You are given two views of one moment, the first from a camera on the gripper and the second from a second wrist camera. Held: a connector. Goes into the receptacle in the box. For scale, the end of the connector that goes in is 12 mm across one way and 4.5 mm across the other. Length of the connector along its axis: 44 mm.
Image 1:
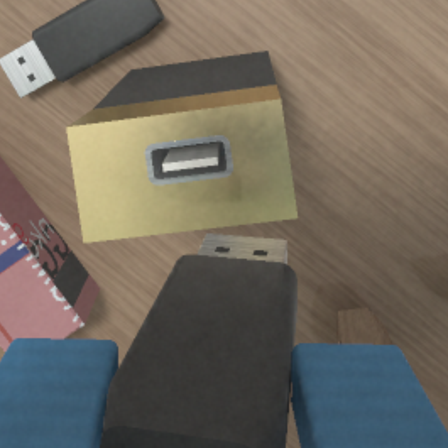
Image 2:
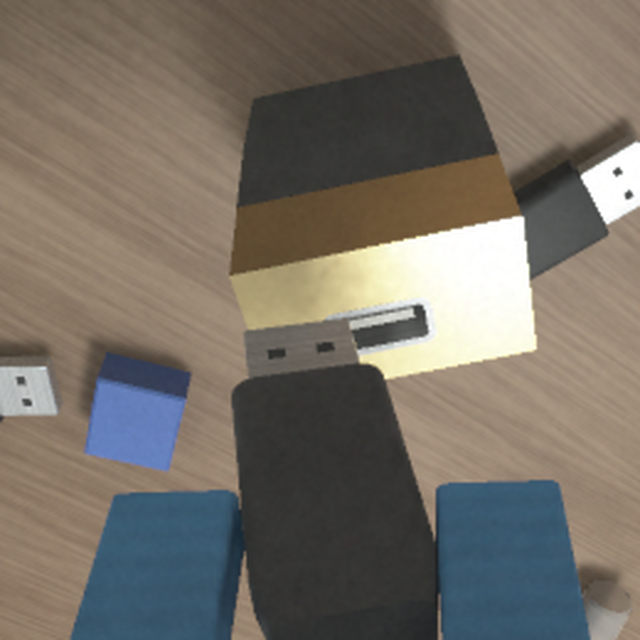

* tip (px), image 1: (246, 250)
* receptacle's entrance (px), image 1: (188, 160)
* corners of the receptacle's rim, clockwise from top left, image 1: (150, 149), (223, 140), (227, 170), (154, 179)
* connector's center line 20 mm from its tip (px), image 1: (225, 320)
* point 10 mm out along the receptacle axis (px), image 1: (182, 176)
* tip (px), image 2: (297, 339)
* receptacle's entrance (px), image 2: (380, 328)
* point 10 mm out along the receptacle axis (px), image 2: (385, 372)
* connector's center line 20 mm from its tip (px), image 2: (319, 448)
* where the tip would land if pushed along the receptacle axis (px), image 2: (298, 272)
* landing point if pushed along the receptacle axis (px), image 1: (246, 216)

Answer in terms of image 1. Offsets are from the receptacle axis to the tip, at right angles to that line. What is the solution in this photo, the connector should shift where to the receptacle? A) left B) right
A

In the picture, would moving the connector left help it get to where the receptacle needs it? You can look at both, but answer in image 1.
Yes

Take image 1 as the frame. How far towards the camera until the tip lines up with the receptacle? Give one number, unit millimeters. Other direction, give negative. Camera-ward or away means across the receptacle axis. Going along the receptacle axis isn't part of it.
8

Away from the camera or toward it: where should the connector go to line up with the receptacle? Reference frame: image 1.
Toward it

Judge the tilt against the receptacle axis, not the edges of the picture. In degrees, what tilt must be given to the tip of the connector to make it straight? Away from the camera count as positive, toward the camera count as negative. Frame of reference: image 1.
+2.2°

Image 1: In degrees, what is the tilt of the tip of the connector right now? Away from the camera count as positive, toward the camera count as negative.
-2.2°

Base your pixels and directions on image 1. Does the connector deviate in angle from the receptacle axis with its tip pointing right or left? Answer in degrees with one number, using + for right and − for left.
6.2

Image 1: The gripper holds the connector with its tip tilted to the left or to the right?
The tip is tilted to the right.

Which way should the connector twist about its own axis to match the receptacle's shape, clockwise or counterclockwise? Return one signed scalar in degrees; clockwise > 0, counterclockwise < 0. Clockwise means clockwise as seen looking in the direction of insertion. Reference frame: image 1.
-8.8

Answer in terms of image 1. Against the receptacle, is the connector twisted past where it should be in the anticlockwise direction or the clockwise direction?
clockwise

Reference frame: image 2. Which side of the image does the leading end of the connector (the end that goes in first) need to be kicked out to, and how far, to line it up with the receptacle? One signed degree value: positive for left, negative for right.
-6.5°

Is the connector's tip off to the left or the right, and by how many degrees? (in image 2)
The left, 6.5°
